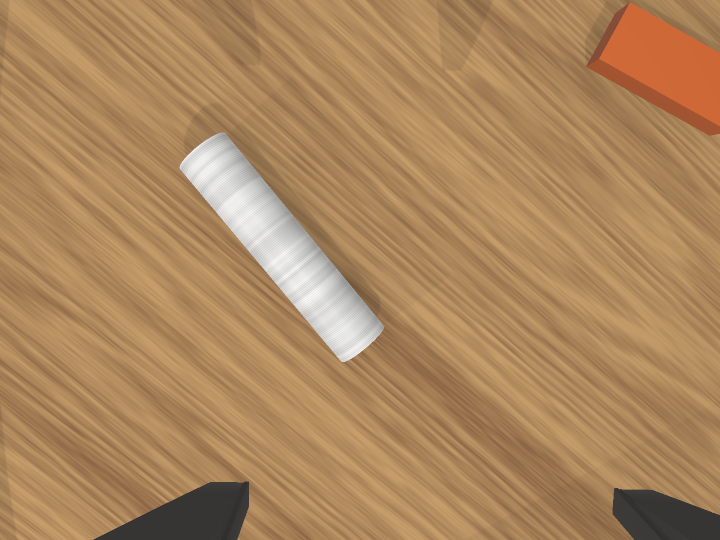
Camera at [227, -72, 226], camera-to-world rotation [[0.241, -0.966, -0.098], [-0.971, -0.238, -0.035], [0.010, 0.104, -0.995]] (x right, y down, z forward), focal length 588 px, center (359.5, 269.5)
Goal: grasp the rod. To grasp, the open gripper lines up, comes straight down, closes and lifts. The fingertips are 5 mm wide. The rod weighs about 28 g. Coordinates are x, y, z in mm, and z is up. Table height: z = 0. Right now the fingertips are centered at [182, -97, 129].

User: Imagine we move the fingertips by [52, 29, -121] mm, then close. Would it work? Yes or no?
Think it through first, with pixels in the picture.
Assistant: Open fingertips: [260, 184] and [432, 189]
Their height above the table: 8 mm
Way in: a finger hits the rod at [241, 188].
Answer: No
